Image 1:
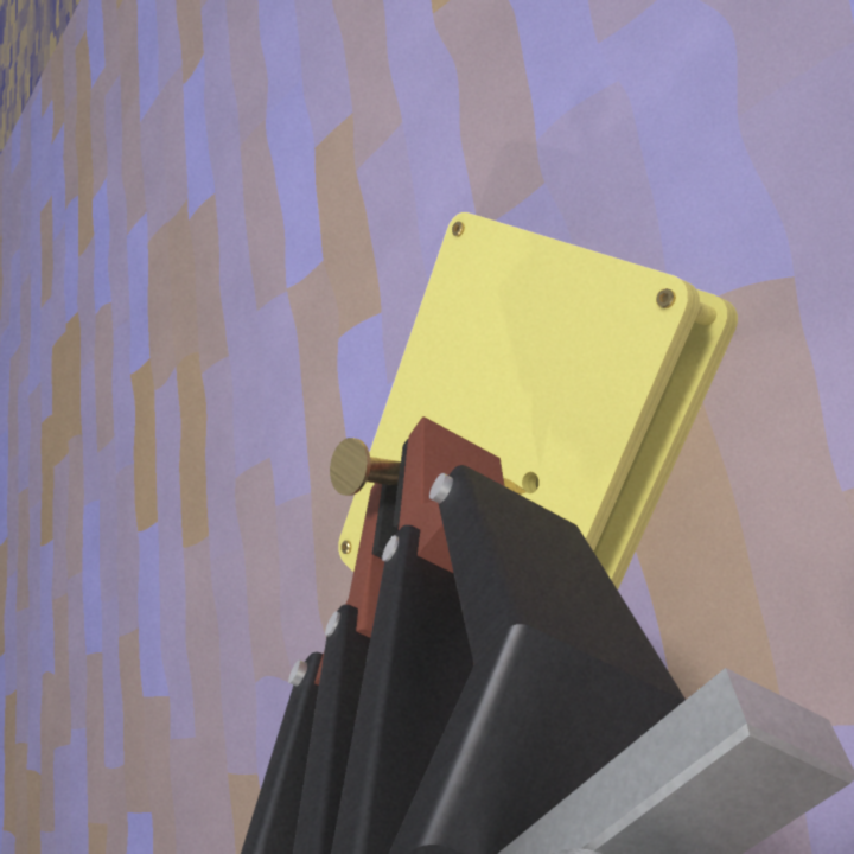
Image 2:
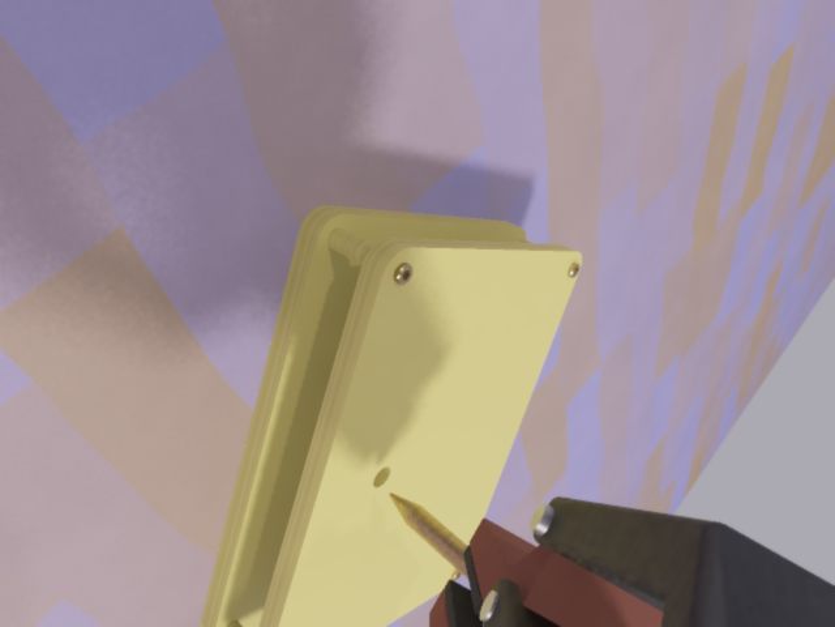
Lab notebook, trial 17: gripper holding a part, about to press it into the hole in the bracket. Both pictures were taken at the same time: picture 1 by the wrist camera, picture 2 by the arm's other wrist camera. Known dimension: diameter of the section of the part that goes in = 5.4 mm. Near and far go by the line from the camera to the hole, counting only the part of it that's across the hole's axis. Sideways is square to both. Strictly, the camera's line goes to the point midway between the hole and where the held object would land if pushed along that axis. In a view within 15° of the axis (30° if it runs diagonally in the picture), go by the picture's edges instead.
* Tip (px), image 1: (524, 491)
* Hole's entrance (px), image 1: (530, 482)
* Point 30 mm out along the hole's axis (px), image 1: (451, 477)
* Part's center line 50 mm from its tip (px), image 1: (379, 470)
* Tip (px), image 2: (390, 493)
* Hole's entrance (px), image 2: (381, 477)
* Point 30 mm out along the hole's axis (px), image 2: (476, 550)
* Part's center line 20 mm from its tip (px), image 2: (452, 548)
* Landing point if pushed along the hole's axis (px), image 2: (370, 478)
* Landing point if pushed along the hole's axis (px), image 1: (540, 492)

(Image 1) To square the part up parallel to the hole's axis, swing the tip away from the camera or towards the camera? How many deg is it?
Towards, 2 degrees

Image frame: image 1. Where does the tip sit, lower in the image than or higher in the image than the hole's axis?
Lower

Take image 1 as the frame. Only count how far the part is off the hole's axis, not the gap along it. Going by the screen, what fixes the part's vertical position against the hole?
Bring it higher

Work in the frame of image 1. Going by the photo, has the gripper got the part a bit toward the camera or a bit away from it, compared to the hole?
A bit toward the camera, 4 mm.

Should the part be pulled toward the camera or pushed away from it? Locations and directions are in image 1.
pushed

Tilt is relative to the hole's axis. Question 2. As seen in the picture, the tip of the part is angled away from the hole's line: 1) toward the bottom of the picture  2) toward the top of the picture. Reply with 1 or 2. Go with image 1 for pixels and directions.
1

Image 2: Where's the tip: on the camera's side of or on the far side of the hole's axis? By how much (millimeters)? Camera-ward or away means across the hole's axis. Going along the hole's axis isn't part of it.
Camera's side, 4 mm

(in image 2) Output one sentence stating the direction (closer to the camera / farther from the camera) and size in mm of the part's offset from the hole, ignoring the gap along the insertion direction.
The part is 4 mm closer to the camera.
